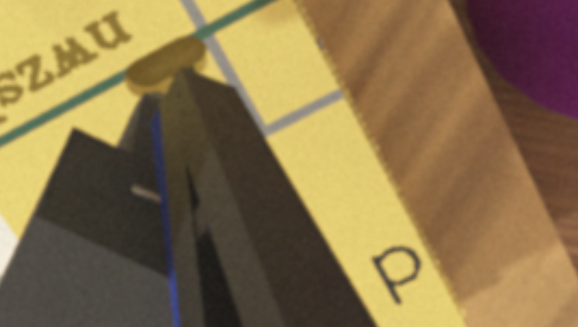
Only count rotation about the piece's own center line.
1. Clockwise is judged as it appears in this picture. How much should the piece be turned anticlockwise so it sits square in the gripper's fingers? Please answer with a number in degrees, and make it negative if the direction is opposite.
-0.8
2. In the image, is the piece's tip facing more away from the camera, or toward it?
Away
